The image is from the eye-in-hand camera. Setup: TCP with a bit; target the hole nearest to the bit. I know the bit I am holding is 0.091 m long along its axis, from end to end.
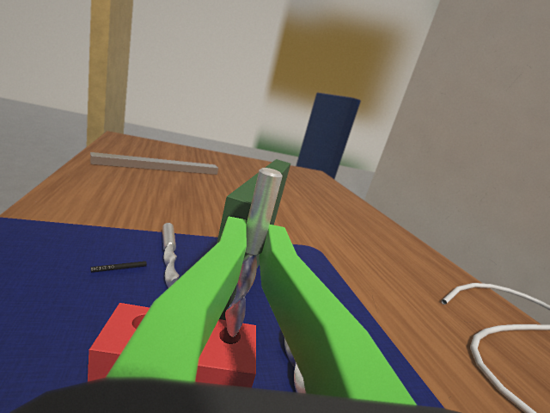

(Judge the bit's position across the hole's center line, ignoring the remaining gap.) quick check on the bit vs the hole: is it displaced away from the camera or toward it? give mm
away from the camera, 2.8 mm
